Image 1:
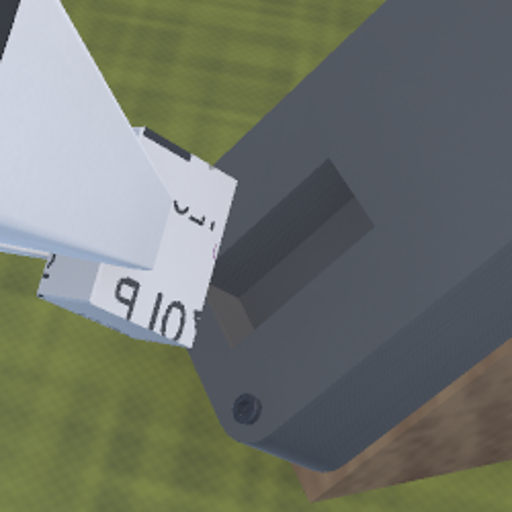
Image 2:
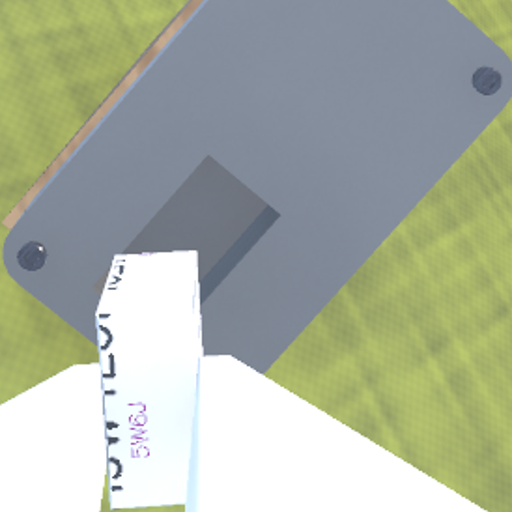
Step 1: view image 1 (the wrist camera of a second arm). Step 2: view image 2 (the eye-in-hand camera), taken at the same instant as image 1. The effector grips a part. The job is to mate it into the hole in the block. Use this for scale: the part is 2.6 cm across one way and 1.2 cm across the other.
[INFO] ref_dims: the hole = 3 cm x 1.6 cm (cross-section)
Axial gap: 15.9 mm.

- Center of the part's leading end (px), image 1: (186, 261)
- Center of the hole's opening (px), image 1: (280, 253)
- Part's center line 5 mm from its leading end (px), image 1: (164, 250)
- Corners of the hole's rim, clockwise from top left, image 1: (196, 277), (328, 157), (375, 226), (231, 349)
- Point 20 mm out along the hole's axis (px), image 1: (198, 208)
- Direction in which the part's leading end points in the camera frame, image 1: [0.73, 0.37, 0.57]
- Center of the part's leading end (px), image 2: (161, 335)
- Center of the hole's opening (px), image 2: (186, 251)
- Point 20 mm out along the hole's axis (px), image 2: (181, 300)
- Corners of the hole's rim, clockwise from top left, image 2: (208, 154), (281, 215), (164, 346), (91, 287)
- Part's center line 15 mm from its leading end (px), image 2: (154, 386)
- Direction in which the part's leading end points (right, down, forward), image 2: [-0.04, -0.12, 0.99]
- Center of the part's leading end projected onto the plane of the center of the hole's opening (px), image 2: (167, 293)
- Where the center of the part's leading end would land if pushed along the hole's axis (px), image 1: (251, 294)
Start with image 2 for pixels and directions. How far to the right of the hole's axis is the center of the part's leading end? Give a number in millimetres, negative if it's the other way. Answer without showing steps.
-2.3
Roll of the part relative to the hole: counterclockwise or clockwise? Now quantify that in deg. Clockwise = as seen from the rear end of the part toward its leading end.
Counterclockwise, 44°
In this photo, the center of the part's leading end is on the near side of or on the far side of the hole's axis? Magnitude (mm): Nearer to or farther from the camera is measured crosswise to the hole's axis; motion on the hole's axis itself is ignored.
Far side, 7.6 mm
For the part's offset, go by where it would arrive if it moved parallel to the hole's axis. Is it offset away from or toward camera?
Away
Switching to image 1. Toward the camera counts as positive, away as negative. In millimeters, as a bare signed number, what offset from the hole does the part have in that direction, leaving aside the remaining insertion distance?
-1.3
